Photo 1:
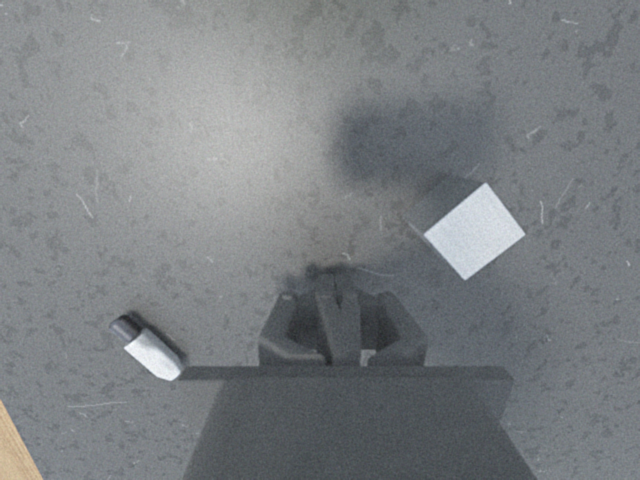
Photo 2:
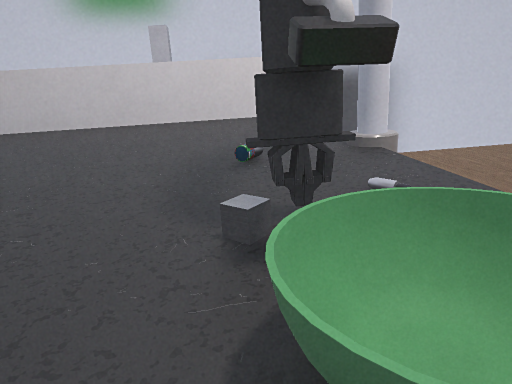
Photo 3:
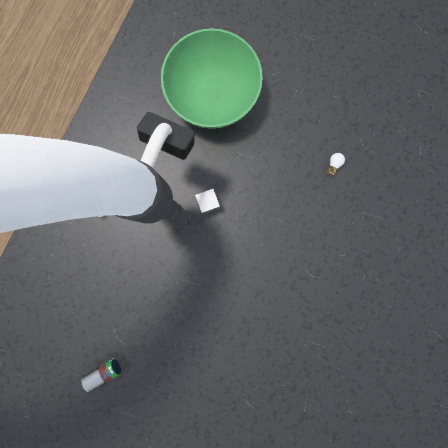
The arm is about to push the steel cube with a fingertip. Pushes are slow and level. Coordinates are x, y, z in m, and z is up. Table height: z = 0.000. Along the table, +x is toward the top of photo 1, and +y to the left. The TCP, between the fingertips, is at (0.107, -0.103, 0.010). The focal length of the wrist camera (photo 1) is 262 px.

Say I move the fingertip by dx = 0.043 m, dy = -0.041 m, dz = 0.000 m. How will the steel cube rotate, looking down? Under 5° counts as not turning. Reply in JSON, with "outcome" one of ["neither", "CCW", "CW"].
{"outcome": "CW"}
